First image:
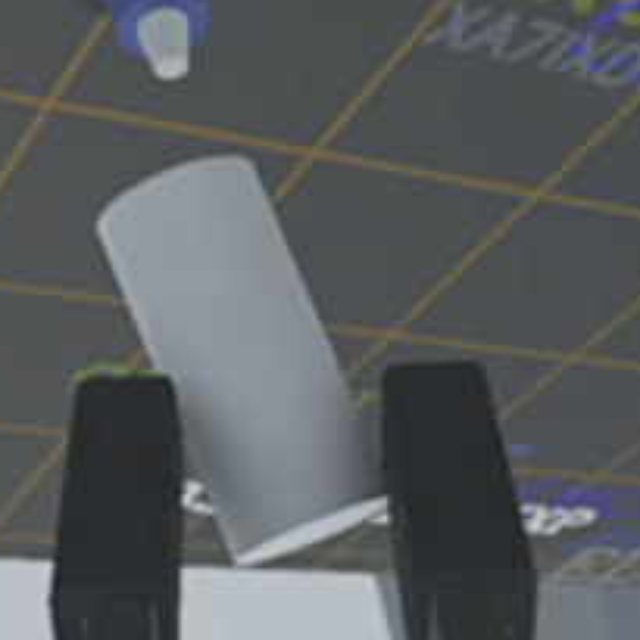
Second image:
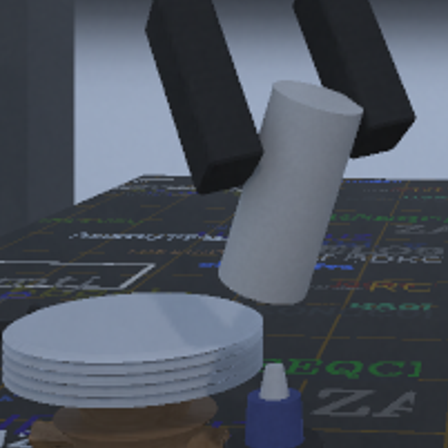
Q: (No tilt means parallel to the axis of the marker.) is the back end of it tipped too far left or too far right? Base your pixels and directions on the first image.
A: right
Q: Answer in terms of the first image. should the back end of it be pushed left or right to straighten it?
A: left
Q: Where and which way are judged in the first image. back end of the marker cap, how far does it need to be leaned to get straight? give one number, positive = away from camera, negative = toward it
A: -17°
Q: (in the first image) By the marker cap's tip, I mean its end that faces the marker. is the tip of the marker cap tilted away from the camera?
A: no
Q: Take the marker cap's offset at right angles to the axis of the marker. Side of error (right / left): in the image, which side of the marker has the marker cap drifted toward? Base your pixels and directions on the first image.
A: Left
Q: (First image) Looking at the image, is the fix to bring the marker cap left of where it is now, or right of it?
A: The fix is to bring it right.
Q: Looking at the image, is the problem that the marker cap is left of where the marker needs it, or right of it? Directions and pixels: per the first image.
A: It's left of it.
